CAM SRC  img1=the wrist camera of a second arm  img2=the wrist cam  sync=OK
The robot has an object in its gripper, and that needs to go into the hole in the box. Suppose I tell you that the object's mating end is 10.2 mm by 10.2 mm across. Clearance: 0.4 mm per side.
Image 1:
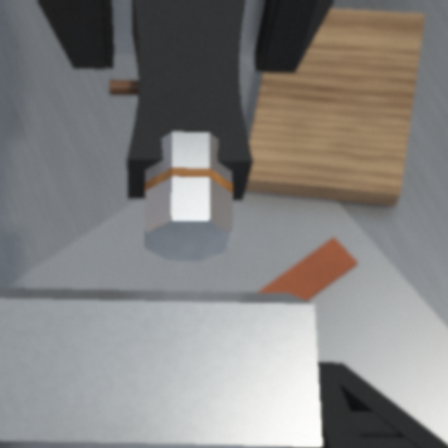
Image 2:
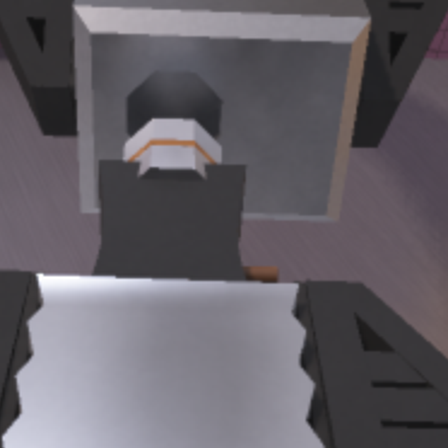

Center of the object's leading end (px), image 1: (187, 241)
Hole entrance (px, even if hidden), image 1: (187, 326)
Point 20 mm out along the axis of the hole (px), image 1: (187, 172)
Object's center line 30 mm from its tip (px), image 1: (187, 31)
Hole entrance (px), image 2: (174, 117)
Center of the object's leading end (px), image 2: (172, 160)
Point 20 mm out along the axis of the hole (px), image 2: (171, 205)
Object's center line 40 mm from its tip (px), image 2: (164, 415)
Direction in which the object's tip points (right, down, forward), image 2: [0.00, -0.64, 0.77]
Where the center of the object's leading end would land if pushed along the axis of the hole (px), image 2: (174, 117)
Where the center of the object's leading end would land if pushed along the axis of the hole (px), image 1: (187, 326)
